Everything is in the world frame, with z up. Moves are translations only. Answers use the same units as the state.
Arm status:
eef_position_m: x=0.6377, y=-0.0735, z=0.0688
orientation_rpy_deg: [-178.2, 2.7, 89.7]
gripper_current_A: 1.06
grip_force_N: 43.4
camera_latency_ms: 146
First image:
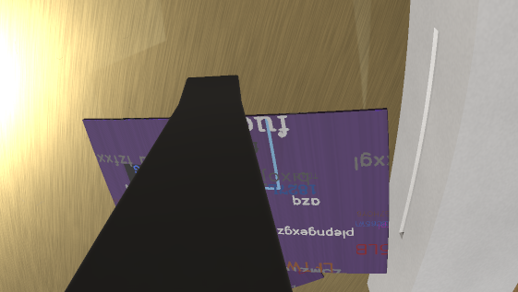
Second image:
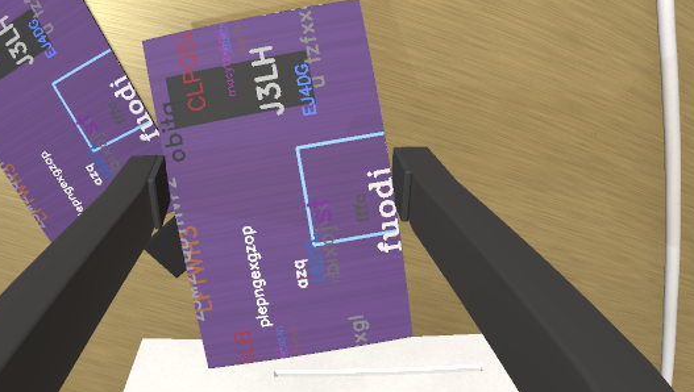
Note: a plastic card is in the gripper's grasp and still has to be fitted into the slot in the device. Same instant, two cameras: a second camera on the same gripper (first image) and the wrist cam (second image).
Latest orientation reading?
[-178.2, 2.7, 89.7]

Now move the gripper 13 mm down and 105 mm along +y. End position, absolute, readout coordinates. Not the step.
x=0.6377, y=0.0315, z=0.0558
